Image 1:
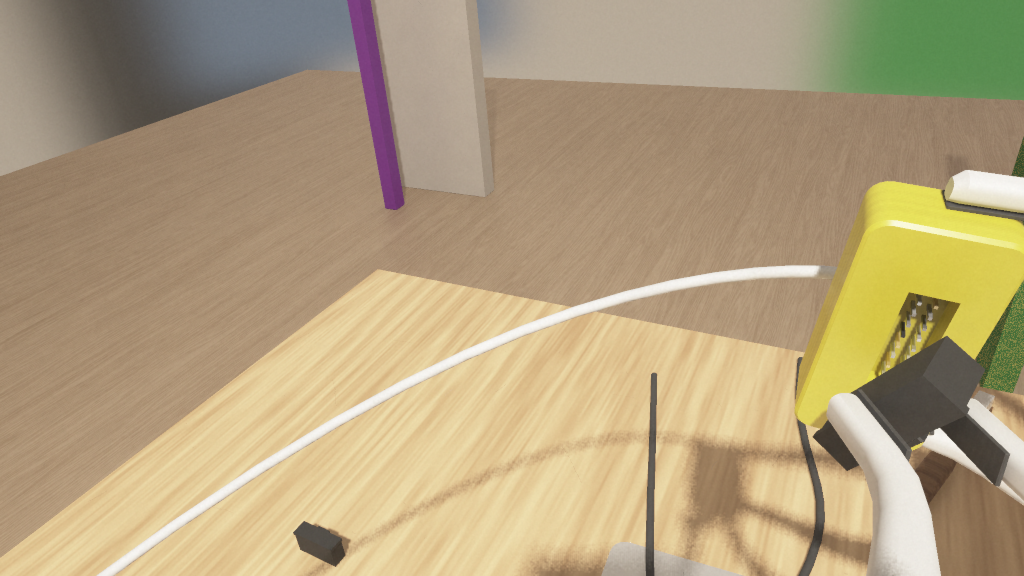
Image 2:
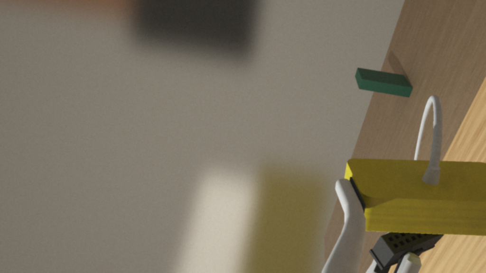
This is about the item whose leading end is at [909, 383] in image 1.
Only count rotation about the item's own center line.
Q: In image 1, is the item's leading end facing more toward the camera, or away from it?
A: Away
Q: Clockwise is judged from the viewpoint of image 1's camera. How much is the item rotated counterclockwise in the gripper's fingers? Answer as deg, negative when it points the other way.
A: -25
